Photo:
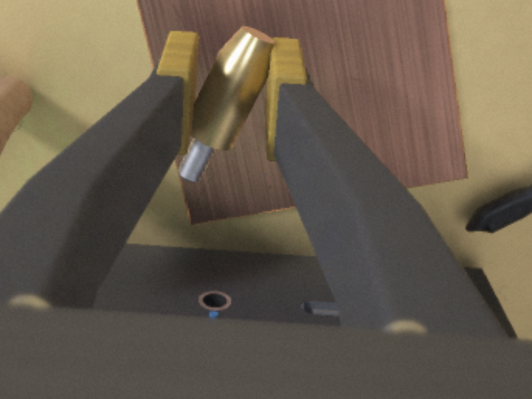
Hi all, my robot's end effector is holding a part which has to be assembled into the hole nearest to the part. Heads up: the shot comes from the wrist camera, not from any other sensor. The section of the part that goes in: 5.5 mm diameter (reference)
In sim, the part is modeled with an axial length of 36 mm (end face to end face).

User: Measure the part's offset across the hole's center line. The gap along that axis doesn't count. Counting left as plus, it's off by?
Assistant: 8 mm
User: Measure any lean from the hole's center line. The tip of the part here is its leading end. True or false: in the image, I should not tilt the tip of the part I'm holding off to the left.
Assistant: True
